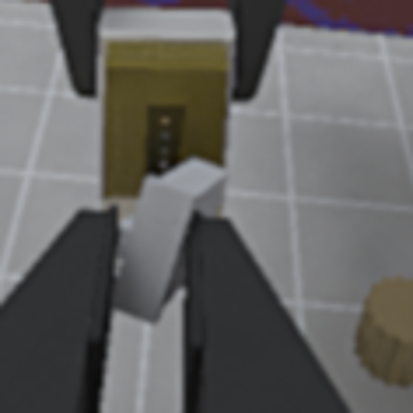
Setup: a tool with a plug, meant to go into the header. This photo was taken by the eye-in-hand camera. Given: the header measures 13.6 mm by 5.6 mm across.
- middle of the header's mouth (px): (164, 147)
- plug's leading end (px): (197, 212)
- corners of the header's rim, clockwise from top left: (146, 104), (185, 105), (181, 188), (144, 187)
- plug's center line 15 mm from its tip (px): (168, 236)
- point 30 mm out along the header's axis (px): (165, 255)
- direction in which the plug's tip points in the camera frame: [0.23, 0.00, 0.97]
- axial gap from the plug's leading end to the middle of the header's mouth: 20 mm
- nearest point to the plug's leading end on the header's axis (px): (165, 211)
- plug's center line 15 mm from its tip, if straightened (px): (202, 277)
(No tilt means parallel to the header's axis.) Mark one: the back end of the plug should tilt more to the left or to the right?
right
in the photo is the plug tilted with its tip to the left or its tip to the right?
right
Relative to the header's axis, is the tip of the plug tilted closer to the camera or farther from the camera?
farther
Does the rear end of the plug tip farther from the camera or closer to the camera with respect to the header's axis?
closer
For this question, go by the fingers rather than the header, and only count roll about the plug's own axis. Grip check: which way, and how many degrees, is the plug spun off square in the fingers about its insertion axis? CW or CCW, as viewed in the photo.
CW 13°
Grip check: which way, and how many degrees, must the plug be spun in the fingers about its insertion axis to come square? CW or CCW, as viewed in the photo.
CCW 13°
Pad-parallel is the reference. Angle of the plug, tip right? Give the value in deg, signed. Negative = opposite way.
15
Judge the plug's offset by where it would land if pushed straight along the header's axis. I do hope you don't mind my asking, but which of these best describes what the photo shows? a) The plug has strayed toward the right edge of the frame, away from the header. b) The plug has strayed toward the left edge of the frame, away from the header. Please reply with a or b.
a
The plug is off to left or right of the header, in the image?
Right
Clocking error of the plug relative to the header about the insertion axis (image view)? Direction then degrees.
CW 13 deg
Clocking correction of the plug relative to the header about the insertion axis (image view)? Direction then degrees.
CCW 13 deg
